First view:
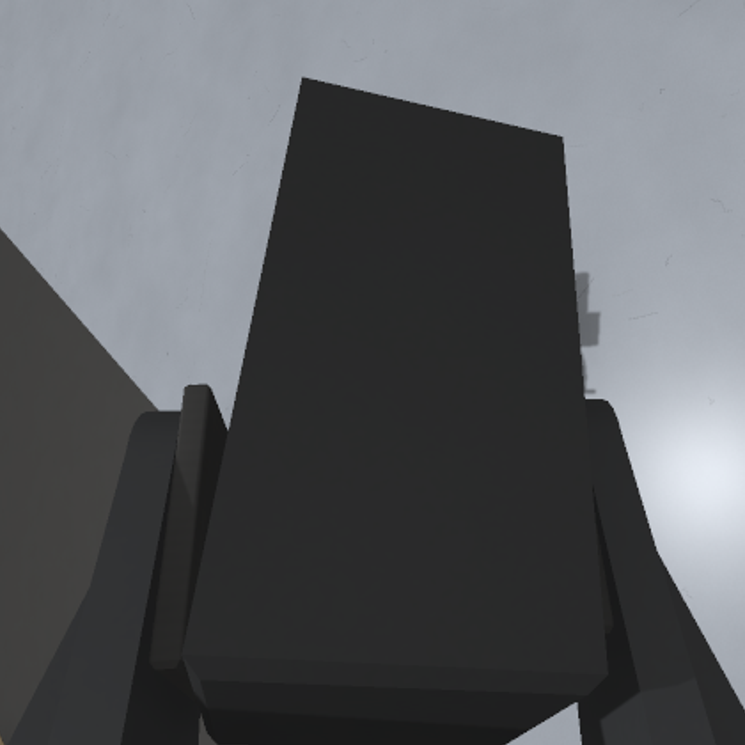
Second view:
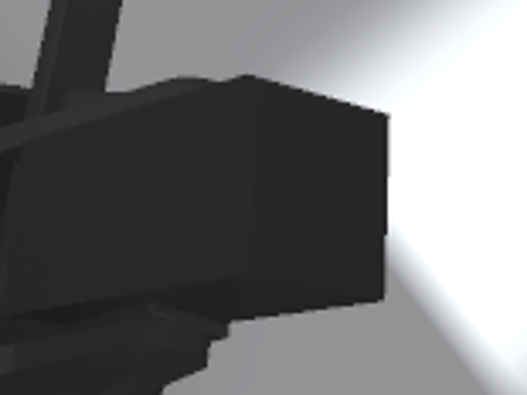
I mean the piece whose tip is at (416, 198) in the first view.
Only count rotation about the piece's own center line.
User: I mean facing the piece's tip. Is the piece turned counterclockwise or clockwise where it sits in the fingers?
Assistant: Counterclockwise
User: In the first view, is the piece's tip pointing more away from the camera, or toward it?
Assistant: Away
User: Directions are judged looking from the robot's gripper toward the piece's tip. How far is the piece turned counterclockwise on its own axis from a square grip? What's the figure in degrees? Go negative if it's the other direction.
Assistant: -8.7
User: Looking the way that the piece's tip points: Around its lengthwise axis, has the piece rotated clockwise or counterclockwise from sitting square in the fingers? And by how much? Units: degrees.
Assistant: Clockwise, 8.7°
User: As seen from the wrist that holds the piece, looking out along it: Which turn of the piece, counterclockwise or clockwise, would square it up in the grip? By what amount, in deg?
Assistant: Counterclockwise, 8.7°
